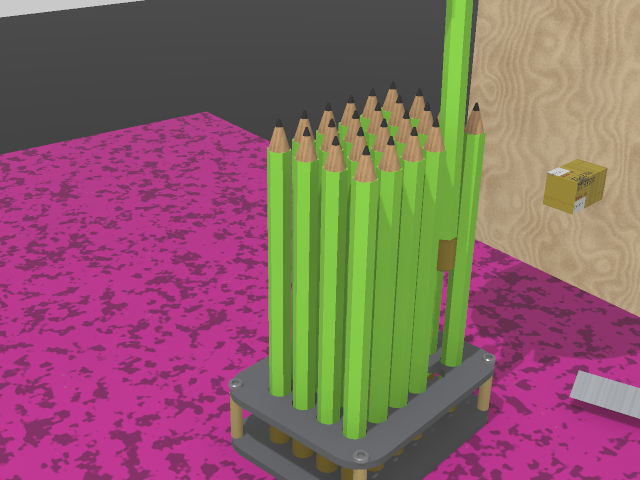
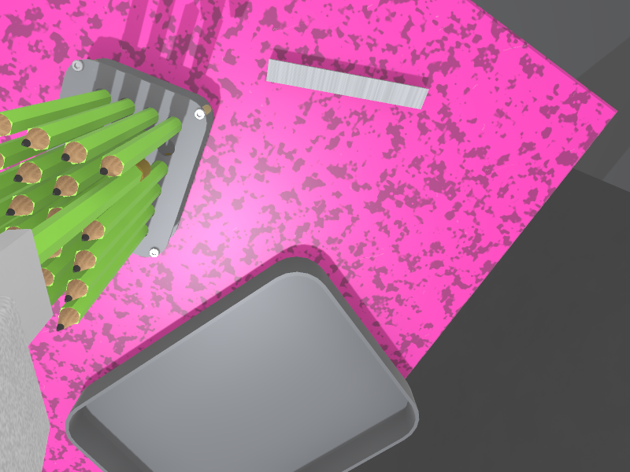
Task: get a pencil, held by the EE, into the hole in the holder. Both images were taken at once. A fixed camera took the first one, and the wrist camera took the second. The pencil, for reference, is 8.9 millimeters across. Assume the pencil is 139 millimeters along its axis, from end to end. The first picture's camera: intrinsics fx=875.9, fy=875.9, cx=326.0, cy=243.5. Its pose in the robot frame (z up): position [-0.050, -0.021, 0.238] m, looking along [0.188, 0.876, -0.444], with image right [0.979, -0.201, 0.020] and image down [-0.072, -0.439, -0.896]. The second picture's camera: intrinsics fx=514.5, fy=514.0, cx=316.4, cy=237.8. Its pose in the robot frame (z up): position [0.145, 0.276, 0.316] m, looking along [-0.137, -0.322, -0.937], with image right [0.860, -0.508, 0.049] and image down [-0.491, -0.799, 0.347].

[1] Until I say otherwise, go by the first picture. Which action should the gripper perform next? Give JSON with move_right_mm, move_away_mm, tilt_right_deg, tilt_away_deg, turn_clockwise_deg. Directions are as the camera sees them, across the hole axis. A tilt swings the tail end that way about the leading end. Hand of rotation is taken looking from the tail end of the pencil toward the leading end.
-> {"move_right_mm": 0.0, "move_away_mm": 0.1, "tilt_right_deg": 1, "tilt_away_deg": 0, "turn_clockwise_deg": 0}
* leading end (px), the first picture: (443, 267)
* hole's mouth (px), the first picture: (433, 373)
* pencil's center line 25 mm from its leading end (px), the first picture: (446, 209)
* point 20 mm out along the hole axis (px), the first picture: (437, 332)
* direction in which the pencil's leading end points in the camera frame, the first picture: [0.00, 0.90, 0.44]
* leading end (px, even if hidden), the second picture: (141, 167)
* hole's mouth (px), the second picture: (166, 147)
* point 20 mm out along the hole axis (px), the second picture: (157, 154)
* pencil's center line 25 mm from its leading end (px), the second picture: (124, 180)
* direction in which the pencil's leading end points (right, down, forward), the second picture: [-0.03, -0.35, 0.94]
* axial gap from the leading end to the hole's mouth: 50.0 mm
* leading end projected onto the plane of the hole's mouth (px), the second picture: (166, 147)
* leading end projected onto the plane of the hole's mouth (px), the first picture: (433, 373)
